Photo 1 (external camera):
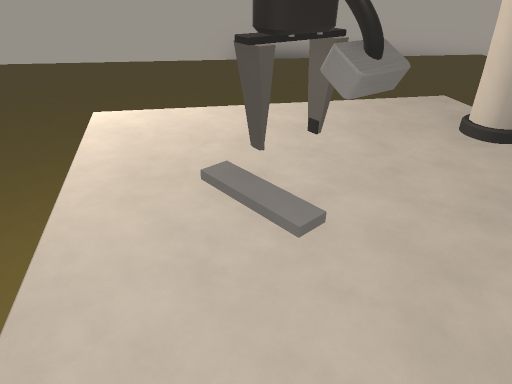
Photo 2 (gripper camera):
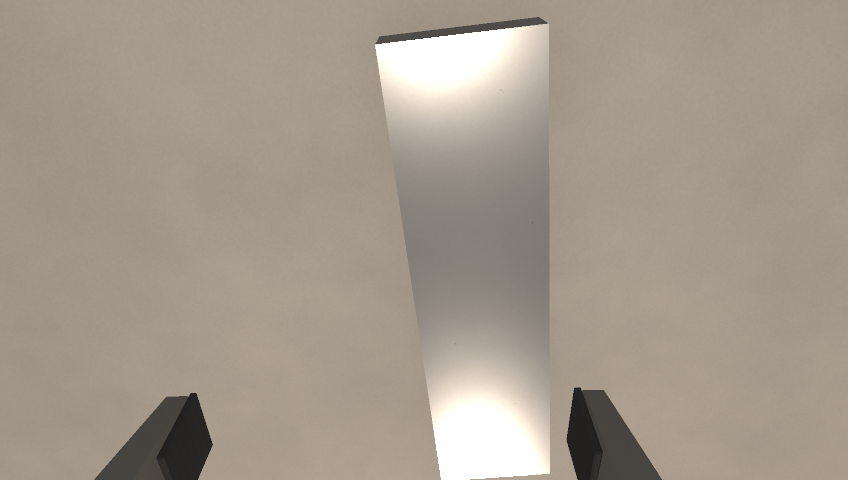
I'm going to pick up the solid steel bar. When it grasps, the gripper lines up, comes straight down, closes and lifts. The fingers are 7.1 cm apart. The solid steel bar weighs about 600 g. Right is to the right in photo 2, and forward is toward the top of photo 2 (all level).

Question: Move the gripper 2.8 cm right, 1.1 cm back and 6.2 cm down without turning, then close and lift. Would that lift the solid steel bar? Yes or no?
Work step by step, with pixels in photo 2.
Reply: Open fingertips: (377, 287) and (609, 283)
Their height above the table: 0.6 cm
Way in: clear.
The fingers overlap it by 0.7 cm from their tips.
Width at the pads: 4.0 cm
Once gripped, the pads press on it head-on.
Weight: about 600 g
Center of mass: (480, 295), 0.4 cm horizontally from the middle of where it's gripped
The pads can hold that.
Answer: Yes
